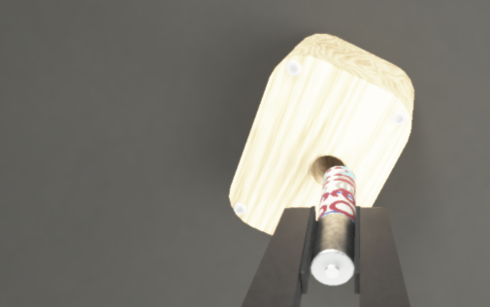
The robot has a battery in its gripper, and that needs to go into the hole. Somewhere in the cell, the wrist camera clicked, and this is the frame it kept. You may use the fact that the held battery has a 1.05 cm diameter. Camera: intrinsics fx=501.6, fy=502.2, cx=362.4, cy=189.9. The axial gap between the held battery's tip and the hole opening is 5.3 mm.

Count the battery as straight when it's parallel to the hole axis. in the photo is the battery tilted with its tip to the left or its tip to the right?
left
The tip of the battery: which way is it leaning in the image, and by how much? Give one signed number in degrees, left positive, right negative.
6.5°
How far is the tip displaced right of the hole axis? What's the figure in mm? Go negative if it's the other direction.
4
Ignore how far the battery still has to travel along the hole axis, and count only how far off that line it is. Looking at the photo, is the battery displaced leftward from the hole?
No
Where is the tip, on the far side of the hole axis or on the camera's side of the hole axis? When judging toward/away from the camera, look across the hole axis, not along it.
Camera's side
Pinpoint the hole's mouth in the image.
x=328, y=173
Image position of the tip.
x=339, y=180
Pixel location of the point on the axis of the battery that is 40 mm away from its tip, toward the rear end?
x=333, y=258
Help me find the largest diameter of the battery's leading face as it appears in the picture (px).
32 px
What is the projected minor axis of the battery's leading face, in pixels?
28 px
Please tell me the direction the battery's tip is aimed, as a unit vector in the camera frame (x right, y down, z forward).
[0.00, -0.49, 0.87]
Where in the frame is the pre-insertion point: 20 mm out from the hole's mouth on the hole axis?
x=315, y=205
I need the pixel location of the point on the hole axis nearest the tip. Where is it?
x=325, y=180
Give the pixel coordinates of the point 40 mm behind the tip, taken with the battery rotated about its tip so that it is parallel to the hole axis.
x=313, y=257
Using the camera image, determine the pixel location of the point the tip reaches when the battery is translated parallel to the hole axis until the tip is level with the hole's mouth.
x=342, y=172
